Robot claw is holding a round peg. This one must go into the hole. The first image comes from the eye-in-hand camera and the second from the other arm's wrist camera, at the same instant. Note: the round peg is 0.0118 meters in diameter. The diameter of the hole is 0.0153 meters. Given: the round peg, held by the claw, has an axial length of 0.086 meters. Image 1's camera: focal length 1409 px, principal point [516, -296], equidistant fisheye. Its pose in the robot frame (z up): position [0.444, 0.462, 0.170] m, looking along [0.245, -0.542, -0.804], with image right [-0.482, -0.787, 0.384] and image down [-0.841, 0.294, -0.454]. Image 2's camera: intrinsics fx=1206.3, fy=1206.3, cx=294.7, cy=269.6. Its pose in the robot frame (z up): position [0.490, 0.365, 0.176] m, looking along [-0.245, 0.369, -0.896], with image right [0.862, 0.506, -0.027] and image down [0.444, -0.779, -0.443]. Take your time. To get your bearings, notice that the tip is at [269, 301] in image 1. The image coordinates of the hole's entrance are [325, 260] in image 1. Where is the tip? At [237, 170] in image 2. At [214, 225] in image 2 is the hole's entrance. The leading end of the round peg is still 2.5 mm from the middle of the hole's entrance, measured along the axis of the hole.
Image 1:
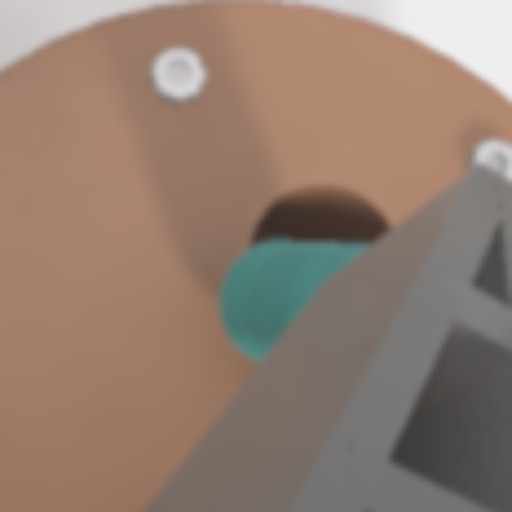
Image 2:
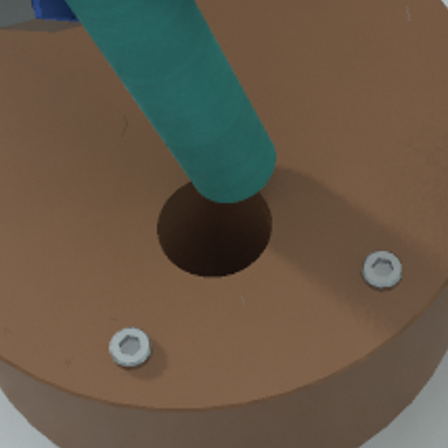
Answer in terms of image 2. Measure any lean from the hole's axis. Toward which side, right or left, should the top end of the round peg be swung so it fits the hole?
right
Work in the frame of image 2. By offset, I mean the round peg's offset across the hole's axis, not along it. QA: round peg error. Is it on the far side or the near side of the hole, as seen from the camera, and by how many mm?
Far side, 6.4 mm
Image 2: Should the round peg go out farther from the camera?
No
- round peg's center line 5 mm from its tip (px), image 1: [293, 305]
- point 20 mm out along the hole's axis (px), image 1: [388, 237]
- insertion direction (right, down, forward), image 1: [-0.38, 0.45, 0.80]
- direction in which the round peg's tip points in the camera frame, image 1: [-0.57, 0.30, 0.76]
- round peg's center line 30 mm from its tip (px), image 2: [154, 36]
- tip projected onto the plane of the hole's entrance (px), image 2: [238, 179]
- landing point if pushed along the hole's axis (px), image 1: [263, 303]
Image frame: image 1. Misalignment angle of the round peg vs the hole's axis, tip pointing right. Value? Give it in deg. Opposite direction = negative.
-12
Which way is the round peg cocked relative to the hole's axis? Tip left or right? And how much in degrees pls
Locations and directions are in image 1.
left, 12°
